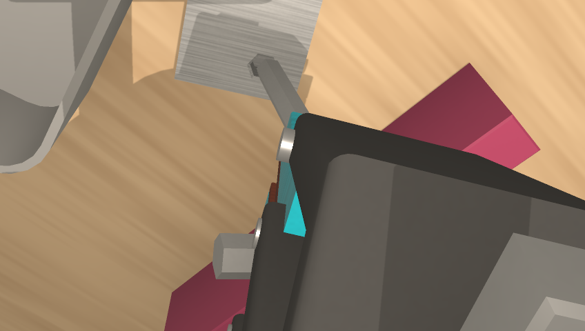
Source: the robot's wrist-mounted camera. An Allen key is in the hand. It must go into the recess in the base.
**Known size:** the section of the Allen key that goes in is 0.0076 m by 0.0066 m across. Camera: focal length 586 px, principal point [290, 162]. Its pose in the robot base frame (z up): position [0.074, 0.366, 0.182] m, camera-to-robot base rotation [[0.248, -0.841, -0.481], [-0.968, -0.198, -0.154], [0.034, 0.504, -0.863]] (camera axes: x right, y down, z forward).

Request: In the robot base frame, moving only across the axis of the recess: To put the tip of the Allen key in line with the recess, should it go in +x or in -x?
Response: -x
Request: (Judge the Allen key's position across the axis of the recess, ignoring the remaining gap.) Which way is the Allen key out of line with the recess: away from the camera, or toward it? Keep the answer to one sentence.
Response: It is out of line toward the camera.
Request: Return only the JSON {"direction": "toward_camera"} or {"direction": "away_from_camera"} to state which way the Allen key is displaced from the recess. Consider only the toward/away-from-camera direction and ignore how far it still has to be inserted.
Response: {"direction": "toward_camera"}
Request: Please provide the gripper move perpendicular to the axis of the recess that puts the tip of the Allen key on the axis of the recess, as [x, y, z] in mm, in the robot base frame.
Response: [-2.9, 1.1, 0.0]
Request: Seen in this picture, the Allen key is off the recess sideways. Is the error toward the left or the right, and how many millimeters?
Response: Toward the right, 2 mm
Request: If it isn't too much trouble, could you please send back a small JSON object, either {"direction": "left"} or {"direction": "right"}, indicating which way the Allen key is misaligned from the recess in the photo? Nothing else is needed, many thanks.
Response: {"direction": "right"}
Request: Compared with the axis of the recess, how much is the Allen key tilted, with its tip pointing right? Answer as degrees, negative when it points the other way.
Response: -13.3
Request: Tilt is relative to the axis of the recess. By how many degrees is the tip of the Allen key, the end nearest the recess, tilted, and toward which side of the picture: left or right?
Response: 13.3° to the left
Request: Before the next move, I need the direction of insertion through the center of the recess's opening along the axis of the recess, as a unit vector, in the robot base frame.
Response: [0.00, 0.00, -1.00]
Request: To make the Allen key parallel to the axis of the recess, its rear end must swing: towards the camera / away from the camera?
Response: Towards
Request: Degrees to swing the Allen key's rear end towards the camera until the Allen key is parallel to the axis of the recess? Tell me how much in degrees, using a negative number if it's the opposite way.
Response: 3.4
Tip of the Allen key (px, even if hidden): [268, 69]
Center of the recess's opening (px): [262, 68]
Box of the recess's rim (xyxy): [250, 56, 274, 79]
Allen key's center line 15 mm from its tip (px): [281, 92]
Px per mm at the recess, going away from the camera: 3.1
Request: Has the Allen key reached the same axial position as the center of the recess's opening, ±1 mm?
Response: No
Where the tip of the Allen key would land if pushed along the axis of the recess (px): [268, 60]
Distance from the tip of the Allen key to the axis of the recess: 3 mm
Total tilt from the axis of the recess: 13.7°
